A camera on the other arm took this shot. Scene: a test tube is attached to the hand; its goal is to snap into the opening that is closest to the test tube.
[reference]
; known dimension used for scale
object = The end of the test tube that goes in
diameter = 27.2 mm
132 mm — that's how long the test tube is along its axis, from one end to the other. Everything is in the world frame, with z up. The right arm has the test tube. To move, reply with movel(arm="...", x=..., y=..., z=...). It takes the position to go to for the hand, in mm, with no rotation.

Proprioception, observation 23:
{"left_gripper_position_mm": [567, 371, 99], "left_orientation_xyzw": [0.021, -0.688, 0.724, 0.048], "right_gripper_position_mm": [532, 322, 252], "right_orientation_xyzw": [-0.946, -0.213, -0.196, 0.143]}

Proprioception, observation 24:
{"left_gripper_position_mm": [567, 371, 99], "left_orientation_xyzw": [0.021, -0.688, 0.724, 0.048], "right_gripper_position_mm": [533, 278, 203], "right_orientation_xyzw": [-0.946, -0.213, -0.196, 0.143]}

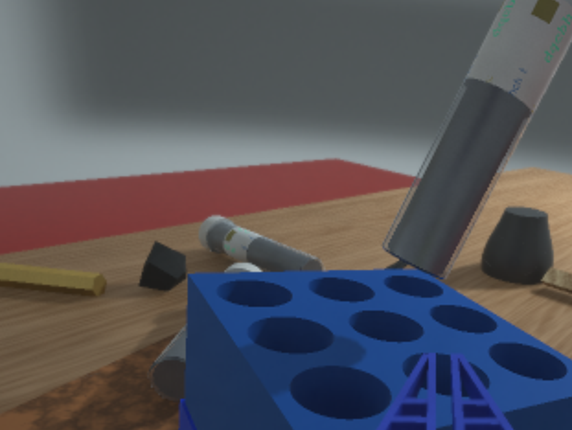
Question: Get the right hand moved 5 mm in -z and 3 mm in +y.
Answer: movel(arm="right", x=533, y=281, z=198)
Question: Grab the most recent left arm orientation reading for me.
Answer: [0.021, -0.688, 0.724, 0.048]
